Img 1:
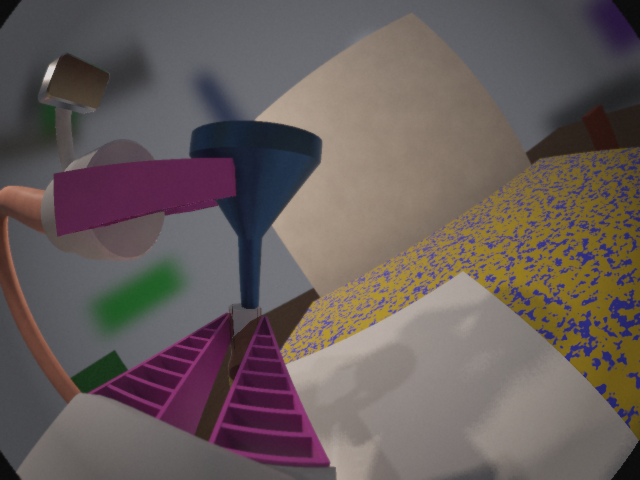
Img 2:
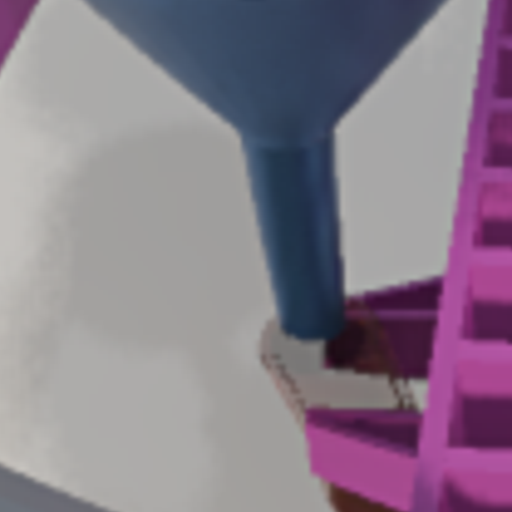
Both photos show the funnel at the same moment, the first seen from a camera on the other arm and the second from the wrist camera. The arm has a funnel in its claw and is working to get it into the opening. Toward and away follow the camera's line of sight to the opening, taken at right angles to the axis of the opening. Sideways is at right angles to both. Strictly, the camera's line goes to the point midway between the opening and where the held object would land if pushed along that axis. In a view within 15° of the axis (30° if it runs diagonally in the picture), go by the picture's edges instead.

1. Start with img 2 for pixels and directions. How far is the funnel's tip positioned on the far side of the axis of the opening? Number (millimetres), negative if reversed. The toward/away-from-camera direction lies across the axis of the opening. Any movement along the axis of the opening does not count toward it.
+2.8

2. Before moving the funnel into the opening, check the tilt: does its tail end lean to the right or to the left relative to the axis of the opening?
Right

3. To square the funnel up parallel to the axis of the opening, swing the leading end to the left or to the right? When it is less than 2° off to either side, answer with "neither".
Right
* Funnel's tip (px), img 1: (250,304)
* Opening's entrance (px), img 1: (244,306)
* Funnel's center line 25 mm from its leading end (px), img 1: (249,260)
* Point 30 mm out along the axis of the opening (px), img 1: (245,251)
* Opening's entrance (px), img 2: (318,337)
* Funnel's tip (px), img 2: (313,318)
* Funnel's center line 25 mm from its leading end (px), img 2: (295,192)
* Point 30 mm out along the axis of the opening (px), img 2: (248,191)
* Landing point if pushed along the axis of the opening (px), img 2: (315,323)
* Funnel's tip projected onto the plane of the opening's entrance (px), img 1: (250,306)

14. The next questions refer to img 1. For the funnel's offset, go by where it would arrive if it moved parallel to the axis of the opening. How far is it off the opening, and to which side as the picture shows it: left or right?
2.9 mm to the right

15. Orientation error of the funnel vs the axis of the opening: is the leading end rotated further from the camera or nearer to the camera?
Further

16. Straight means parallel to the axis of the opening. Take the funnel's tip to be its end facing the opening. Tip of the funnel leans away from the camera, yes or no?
Yes
